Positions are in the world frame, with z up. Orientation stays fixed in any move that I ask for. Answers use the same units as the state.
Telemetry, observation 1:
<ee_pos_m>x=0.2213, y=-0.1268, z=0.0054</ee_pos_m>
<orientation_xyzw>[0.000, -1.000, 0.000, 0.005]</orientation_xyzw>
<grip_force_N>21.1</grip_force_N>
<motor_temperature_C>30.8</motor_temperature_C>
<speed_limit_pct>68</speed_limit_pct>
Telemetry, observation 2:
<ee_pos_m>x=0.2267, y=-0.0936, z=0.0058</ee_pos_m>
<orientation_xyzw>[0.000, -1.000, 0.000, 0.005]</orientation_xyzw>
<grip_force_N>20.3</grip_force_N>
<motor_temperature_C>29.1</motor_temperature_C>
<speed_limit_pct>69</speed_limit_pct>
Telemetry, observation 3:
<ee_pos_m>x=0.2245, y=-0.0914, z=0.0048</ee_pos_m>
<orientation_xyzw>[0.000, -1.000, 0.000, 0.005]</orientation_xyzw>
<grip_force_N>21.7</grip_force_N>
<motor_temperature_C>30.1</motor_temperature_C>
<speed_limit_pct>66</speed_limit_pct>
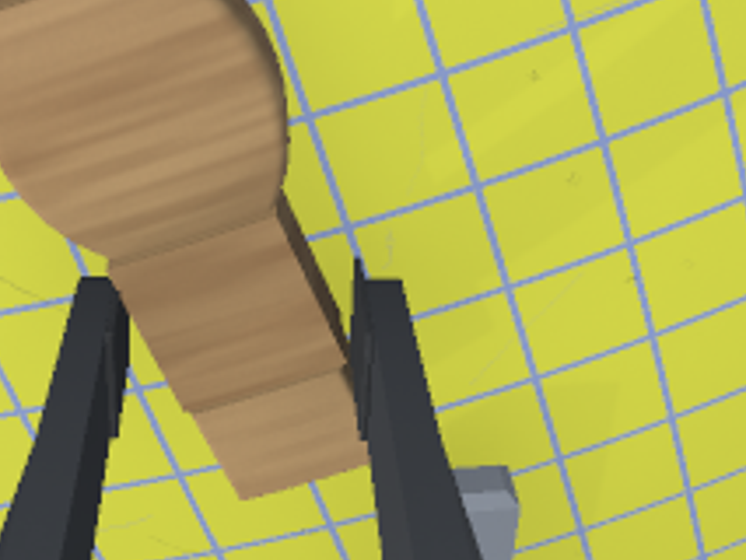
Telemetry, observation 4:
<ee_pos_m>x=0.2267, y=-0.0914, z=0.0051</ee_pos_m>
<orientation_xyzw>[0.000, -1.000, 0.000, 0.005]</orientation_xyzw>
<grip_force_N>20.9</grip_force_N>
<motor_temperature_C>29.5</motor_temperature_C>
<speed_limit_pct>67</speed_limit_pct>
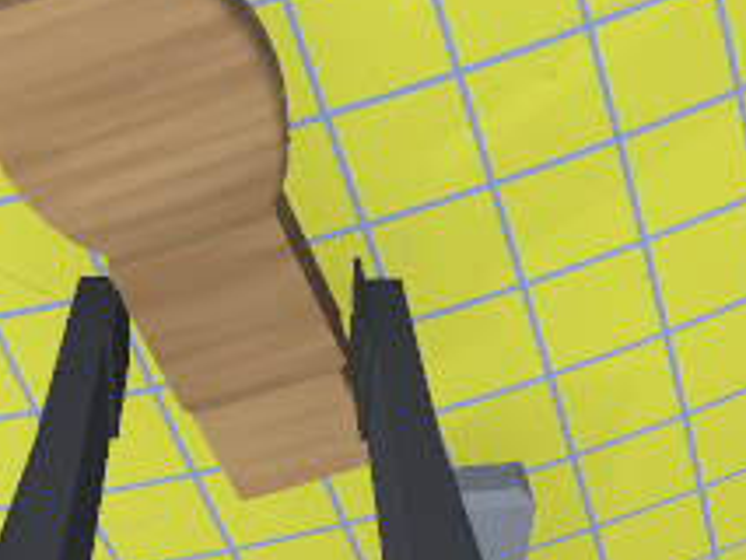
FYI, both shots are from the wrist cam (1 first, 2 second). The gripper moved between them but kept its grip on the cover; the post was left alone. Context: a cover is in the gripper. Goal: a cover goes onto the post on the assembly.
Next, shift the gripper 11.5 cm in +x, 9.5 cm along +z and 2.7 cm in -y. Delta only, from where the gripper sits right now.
x=0.1150, y=-0.0270, z=0.0950
